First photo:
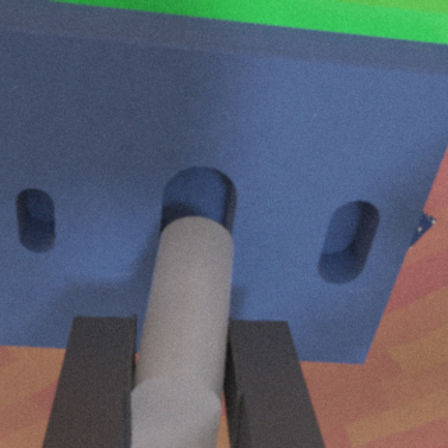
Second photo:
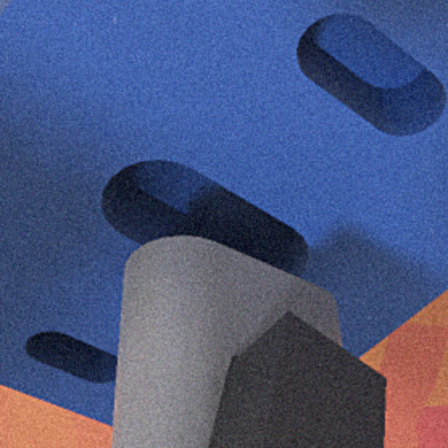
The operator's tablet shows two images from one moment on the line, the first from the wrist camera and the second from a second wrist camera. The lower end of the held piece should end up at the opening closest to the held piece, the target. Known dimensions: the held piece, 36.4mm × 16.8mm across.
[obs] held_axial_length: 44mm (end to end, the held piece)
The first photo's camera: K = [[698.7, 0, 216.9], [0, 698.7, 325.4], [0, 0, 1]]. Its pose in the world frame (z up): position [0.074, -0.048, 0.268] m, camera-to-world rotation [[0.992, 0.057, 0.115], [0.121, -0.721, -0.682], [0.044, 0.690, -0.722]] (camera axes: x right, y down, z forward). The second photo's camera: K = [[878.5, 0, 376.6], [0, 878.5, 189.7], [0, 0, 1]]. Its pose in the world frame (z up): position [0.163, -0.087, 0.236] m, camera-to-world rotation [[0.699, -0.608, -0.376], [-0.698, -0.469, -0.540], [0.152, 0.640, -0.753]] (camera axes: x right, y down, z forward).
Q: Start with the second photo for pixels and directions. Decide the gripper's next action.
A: Tilt the held piece's back end 8° to the near side, pivoting on its leading end. Twist it 3° clockwise, as seen from its back end. Shift the held piece 3.8 mm left and 3.2 mm to the near side. Then slide it straight in.
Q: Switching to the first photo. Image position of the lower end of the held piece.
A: [194, 277]
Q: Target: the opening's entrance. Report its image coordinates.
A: [195, 233]
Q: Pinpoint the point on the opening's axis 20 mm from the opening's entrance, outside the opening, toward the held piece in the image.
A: [197, 287]
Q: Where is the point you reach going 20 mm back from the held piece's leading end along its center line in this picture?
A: [186, 341]
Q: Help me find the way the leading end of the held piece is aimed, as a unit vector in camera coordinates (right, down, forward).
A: [0.07, -0.74, 0.67]
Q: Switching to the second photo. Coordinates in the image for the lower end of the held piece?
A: [236, 293]
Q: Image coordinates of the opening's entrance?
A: [210, 232]
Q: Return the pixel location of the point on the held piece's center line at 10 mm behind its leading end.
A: [238, 348]
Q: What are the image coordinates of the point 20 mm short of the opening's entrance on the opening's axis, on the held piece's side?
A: [211, 326]
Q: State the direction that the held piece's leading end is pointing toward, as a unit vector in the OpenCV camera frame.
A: [-0.13, -0.74, 0.66]
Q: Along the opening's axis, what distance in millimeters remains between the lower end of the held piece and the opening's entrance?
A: 10.7 mm
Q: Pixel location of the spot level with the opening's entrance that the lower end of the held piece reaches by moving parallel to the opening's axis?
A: [234, 245]
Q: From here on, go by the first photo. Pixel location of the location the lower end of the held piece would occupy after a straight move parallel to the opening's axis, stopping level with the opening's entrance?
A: [193, 249]
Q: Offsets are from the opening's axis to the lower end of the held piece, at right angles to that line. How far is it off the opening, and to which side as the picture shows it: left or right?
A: 0.7 mm to the left
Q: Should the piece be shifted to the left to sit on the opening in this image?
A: No
